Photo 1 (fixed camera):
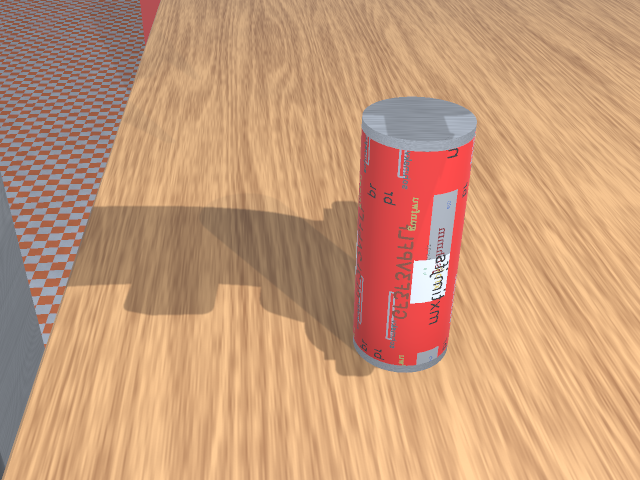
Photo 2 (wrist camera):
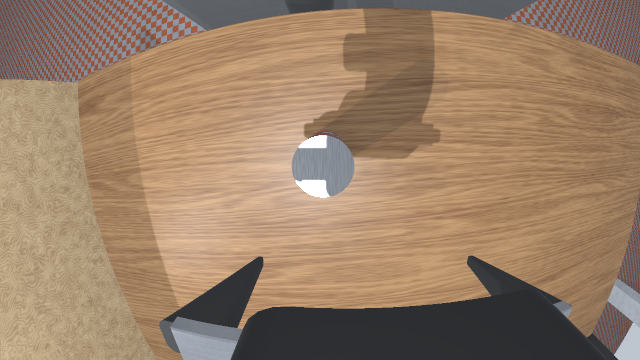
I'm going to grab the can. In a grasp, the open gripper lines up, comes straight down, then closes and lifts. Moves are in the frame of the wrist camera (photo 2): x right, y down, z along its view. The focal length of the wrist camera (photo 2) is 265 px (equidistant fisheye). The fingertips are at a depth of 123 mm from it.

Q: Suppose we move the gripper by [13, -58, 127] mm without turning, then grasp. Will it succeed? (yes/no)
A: no

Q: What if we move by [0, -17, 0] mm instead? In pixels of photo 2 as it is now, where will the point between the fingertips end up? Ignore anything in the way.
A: [372, 230]

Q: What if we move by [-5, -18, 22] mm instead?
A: [356, 220]

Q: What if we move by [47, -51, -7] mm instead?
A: [466, 160]

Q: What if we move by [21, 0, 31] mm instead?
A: [395, 247]

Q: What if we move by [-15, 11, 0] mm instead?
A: [339, 286]

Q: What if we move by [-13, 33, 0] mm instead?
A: [343, 322]

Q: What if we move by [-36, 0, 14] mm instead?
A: [298, 256]

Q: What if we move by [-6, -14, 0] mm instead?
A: [361, 236]
